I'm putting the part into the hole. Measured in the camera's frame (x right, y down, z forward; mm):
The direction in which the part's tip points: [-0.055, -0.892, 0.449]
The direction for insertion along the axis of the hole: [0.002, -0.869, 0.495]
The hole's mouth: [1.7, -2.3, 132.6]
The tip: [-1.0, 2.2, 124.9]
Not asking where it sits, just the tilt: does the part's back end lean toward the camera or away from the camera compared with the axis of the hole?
Away

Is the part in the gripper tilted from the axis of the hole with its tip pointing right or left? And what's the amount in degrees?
Left, 3°

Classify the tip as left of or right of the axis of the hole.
Left

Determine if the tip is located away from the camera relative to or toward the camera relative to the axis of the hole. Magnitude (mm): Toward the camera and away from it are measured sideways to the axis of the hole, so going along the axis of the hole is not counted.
Toward, 4.5 mm
